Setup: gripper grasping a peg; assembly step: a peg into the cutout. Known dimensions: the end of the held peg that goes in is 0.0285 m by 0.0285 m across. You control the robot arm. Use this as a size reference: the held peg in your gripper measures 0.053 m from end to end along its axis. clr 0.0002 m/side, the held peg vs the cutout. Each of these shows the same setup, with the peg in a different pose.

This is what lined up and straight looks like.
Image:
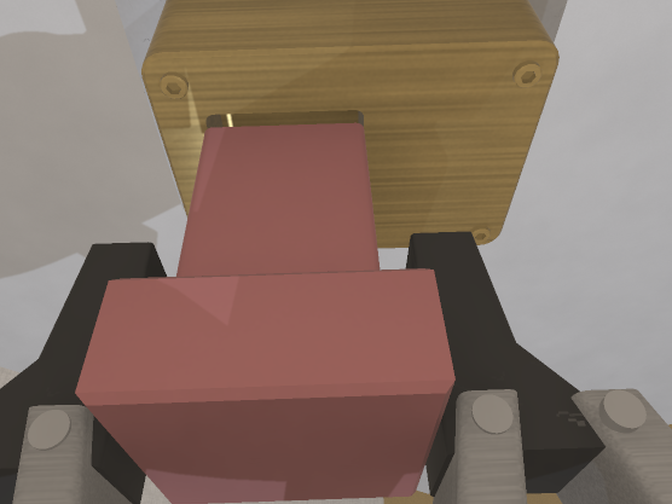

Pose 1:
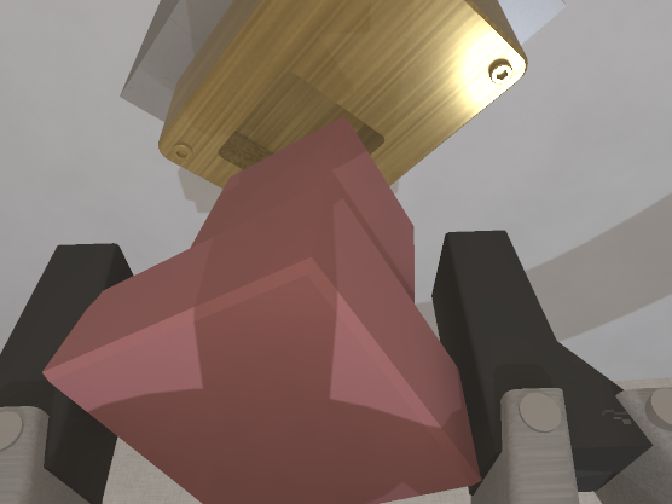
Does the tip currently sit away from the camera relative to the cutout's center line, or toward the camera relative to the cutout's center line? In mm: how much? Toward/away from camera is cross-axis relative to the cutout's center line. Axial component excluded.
toward, 3.1 mm

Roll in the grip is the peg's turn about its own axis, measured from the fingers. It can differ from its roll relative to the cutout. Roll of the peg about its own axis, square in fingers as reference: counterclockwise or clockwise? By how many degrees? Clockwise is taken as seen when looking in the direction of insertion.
counterclockwise, 31°

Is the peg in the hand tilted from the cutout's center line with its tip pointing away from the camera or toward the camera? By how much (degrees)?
away, 12°

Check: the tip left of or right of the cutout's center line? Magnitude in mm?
right, 4.6 mm

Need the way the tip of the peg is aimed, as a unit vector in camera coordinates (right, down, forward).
[0.12, -0.58, 0.80]

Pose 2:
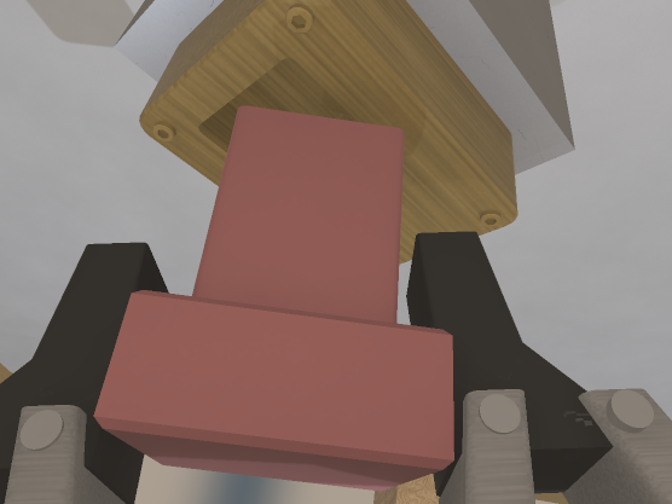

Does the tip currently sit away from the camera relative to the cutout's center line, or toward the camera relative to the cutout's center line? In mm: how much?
toward, 4.0 mm

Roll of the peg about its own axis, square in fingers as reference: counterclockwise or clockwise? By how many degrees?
clockwise, 6°

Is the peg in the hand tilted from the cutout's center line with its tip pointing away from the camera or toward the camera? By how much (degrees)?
toward, 6°

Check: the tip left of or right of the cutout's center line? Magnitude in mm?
right, 5.8 mm

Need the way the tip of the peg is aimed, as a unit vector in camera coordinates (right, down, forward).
[0.10, -0.87, 0.49]

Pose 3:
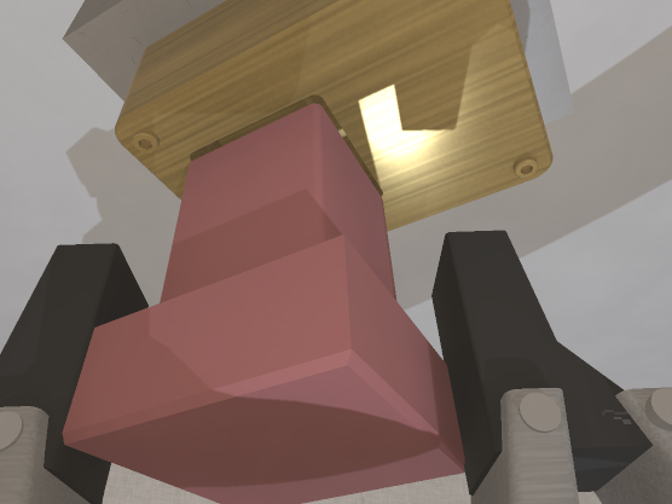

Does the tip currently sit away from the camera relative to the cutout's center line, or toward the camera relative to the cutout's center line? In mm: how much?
0.0 mm

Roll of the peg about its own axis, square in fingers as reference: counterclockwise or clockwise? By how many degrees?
counterclockwise, 27°

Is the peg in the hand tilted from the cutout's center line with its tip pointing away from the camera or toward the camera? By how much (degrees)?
0°

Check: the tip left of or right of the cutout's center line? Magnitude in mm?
0.0 mm

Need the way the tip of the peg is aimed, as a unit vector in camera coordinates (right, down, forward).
[-0.03, -0.75, 0.66]

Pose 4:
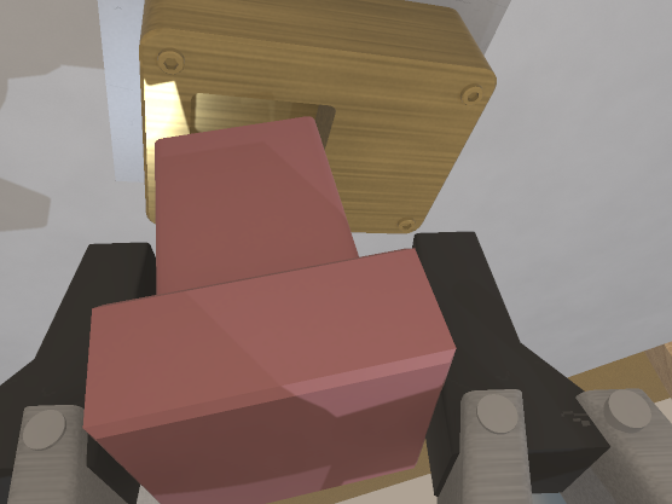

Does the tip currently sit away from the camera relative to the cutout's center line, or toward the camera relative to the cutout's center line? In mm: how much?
toward, 3.9 mm

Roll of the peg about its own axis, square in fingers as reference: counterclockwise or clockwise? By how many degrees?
0°

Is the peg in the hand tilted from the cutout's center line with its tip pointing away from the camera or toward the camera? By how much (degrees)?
away, 1°

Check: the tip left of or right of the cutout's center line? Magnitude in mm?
left, 2.9 mm

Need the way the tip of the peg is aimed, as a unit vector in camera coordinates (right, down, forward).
[-0.22, -0.75, 0.63]

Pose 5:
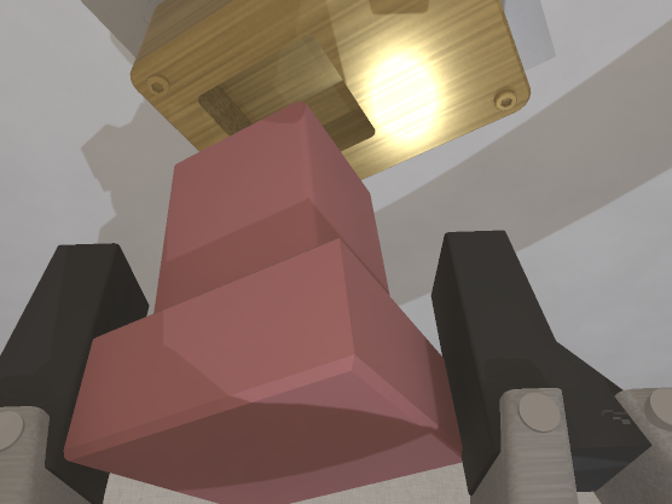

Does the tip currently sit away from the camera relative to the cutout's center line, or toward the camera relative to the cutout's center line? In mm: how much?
away, 1.0 mm

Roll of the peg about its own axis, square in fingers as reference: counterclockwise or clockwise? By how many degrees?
counterclockwise, 27°

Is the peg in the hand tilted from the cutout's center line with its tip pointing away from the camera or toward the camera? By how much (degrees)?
toward, 1°

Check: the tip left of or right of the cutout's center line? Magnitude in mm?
left, 2.1 mm

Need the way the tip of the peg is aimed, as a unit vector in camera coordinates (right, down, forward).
[-0.09, -0.77, 0.63]

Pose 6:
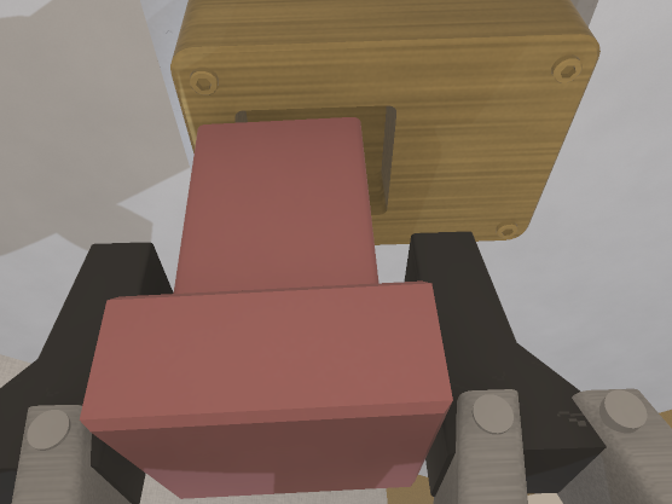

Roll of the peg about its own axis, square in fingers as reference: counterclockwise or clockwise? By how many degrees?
counterclockwise, 1°

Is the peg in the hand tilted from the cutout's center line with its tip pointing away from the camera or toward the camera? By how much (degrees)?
toward, 3°

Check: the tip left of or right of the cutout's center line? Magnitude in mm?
left, 6.3 mm

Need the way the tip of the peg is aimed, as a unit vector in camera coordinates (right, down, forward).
[-0.04, -0.81, 0.59]

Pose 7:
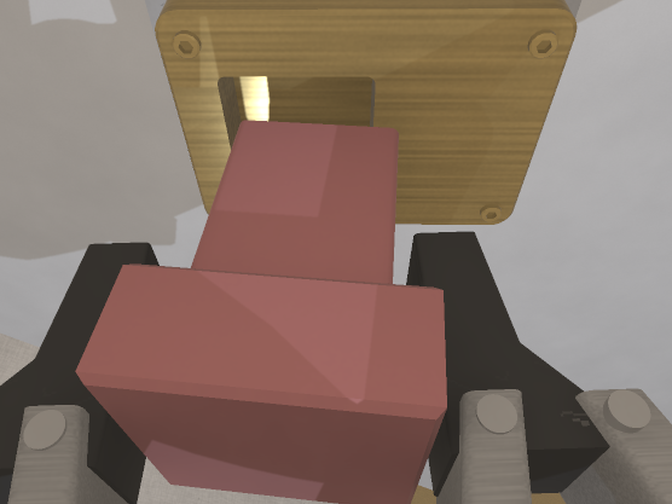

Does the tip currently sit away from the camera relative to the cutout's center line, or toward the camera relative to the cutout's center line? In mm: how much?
away, 3.4 mm

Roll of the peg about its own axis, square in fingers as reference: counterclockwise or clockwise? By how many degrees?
0°

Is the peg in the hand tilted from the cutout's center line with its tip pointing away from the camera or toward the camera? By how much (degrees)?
toward, 1°

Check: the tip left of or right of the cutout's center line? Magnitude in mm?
right, 4.7 mm

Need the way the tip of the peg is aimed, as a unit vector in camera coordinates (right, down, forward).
[0.11, -0.77, 0.63]
